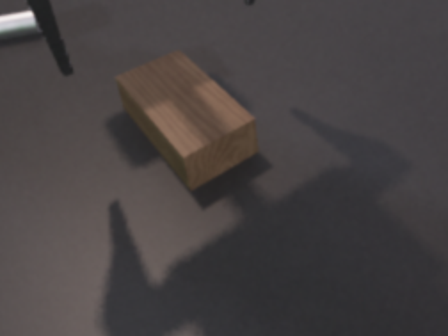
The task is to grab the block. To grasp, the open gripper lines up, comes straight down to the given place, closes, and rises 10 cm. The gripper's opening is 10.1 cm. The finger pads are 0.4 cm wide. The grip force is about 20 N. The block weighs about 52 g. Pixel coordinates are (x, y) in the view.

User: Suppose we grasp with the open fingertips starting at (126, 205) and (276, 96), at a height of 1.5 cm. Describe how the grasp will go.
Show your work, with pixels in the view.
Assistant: Way in: clear.
The fingers overlap it by 0.9 cm from their tips.
Width at the pads: 4.3 cm
Once gripped, the pads press on it about 10° from head-on.
Weight: about 52 g
Center of mass: (184, 112), 3.5 cm horizontally from the middle of where it's gripped
The pads can hold that.
Answer: It's held firmly, and lifts cleanly.
